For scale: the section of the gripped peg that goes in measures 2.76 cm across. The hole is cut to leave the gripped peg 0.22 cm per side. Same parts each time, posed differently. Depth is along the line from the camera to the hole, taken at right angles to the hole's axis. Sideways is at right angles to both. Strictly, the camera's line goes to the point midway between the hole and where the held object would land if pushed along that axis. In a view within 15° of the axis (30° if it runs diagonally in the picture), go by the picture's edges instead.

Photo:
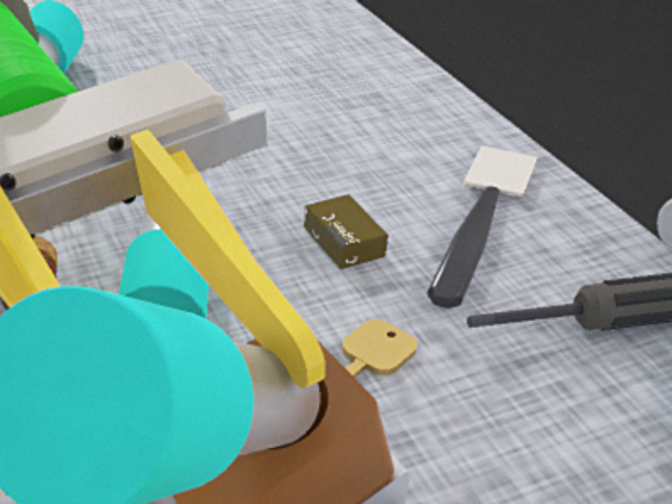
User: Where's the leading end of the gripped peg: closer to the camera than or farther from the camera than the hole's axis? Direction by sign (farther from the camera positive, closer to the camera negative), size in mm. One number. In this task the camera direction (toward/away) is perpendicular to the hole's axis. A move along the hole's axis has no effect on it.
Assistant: -5
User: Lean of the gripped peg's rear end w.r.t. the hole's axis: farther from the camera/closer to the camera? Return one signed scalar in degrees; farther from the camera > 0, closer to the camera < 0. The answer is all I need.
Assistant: -31
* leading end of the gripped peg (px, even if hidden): [274, 397]
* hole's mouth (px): [276, 404]
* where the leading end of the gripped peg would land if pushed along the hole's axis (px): [282, 415]

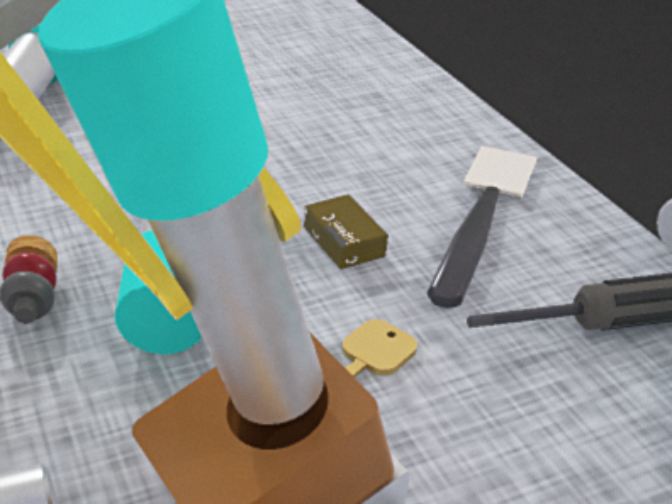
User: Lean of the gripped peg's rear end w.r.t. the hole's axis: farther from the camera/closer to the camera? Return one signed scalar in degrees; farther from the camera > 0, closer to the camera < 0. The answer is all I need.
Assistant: 6
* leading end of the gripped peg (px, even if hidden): [278, 389]
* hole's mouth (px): [276, 404]
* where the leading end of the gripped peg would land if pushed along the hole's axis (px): [284, 401]

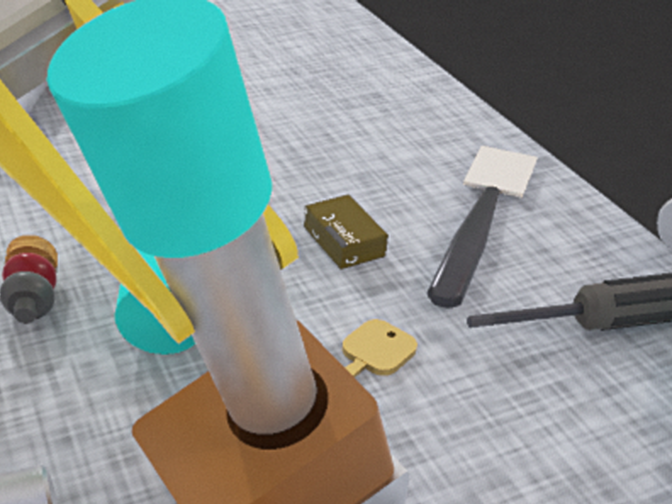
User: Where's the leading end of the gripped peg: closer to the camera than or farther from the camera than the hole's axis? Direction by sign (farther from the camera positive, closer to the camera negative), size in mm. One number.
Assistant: 2
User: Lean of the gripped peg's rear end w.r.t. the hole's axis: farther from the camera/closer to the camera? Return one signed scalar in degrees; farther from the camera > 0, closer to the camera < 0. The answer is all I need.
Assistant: 1
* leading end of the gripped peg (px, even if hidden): [272, 397]
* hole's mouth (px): [276, 404]
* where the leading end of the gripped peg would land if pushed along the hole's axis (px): [272, 399]

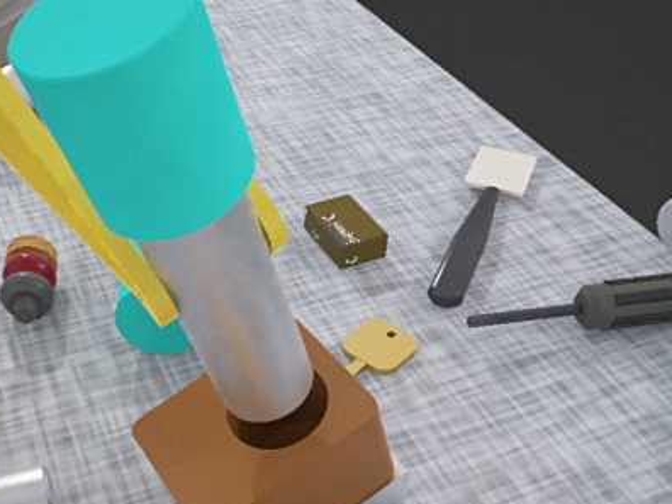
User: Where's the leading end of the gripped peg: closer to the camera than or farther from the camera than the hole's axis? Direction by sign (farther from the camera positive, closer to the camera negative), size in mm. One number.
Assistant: 0
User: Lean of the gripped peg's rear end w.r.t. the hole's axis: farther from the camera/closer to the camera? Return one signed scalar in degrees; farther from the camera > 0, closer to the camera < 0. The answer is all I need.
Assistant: 0
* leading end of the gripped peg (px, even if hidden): [267, 384]
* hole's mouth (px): [276, 404]
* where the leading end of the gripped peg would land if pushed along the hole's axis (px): [276, 404]

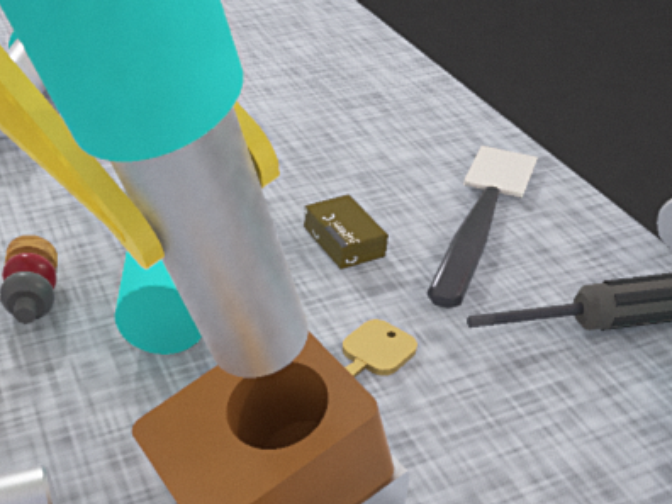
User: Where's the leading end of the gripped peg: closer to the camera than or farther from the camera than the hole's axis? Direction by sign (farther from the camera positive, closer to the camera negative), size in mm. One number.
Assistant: 1
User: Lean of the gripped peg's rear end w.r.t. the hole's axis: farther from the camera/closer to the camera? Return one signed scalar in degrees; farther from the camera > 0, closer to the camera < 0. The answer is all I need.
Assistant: 0
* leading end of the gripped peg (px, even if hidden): [260, 338]
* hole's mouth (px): [276, 404]
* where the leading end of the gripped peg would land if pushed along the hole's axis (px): [285, 396]

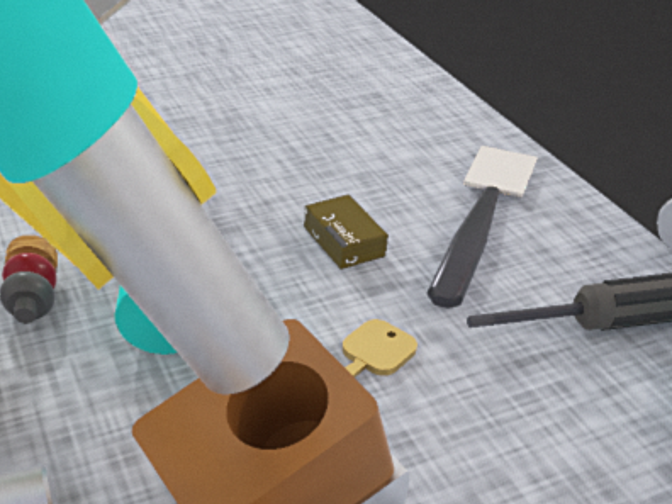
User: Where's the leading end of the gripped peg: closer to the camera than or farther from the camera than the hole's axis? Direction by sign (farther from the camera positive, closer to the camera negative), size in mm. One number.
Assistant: 1
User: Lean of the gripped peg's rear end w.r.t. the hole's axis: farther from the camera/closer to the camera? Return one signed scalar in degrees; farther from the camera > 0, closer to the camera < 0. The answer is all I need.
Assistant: 14
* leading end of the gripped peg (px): [247, 358]
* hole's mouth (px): [276, 404]
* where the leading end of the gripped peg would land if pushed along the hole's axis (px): [269, 404]
